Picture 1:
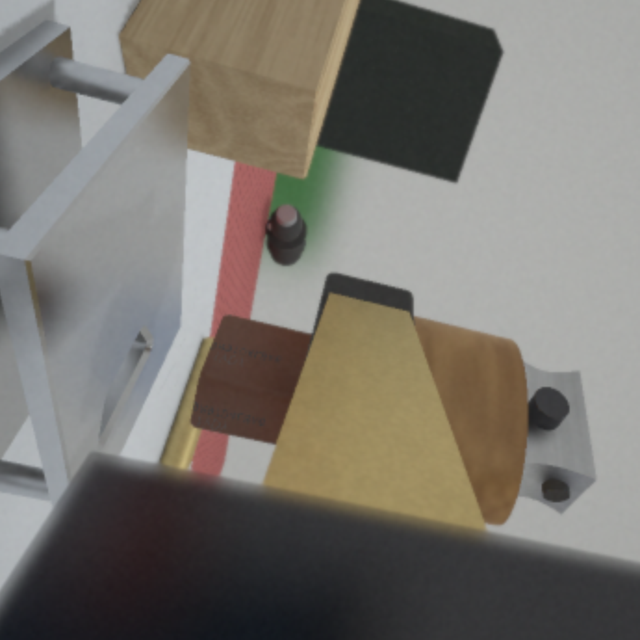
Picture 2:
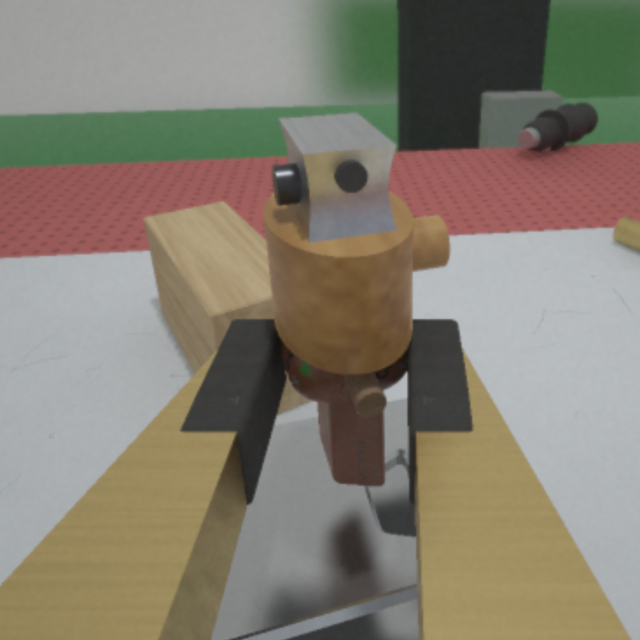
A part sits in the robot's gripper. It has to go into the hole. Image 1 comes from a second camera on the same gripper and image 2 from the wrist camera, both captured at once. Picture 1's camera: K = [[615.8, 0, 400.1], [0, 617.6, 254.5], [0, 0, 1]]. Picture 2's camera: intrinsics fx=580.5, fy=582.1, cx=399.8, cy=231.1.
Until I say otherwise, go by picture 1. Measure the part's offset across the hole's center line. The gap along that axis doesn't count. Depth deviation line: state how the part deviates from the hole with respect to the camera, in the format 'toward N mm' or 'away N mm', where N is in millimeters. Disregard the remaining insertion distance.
toward 7.8 mm
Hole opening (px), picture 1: x=127, y=378
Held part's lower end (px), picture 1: x=210, y=359
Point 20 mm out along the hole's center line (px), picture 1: x=237, y=402
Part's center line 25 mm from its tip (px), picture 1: x=351, y=390
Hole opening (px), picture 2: x=396, y=494
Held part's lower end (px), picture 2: x=348, y=452
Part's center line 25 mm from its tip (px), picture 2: x=343, y=350
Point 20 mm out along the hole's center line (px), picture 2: x=396, y=422
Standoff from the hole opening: 14.3 mm
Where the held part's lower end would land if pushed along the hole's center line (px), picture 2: x=350, y=503
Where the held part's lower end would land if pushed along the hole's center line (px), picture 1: x=126, y=340
